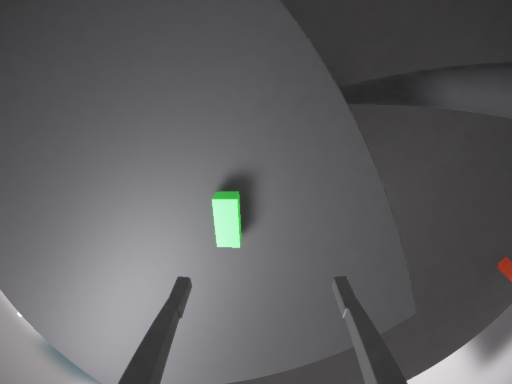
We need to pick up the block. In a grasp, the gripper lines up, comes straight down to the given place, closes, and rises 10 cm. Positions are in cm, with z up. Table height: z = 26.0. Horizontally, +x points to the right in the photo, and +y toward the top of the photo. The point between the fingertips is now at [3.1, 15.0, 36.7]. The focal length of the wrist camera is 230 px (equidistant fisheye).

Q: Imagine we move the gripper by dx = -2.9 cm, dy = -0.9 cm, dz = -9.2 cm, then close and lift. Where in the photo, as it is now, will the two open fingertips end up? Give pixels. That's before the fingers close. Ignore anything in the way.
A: [187, 222] and [274, 223]

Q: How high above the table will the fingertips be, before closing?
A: 1.5 cm

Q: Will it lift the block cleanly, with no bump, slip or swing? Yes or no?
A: Yes
